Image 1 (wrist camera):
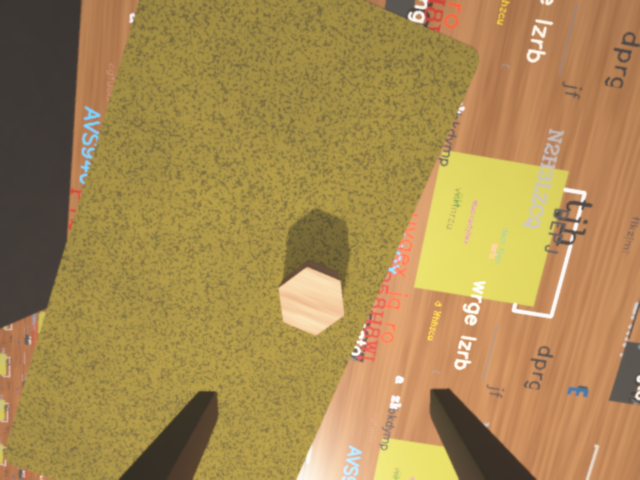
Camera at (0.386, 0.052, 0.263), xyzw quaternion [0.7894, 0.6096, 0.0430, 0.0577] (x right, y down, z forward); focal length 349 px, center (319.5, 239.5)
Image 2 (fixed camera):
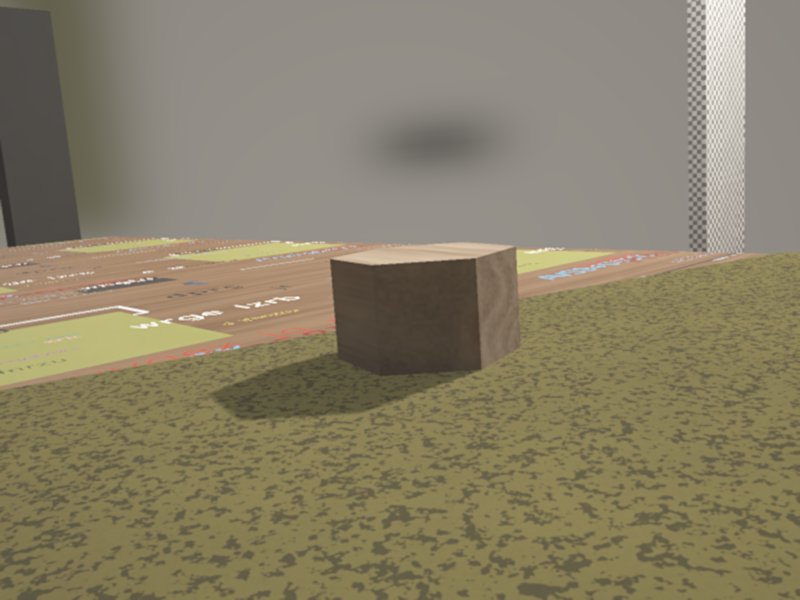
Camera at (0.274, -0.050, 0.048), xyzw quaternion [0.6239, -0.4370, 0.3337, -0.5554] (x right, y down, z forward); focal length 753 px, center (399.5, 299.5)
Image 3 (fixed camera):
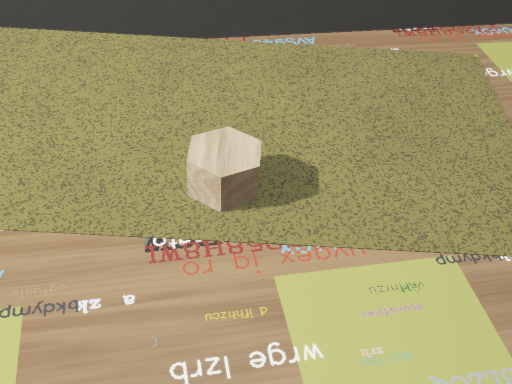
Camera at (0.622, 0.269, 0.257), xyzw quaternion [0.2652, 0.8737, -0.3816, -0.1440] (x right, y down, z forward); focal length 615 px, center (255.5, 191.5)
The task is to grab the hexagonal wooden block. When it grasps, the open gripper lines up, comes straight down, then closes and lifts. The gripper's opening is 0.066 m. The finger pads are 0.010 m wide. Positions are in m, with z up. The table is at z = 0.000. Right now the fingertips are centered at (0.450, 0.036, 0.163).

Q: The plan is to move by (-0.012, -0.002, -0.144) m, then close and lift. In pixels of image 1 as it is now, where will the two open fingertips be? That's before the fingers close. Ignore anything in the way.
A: (268, 267) and (361, 266)

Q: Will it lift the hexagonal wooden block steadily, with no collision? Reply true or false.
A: false
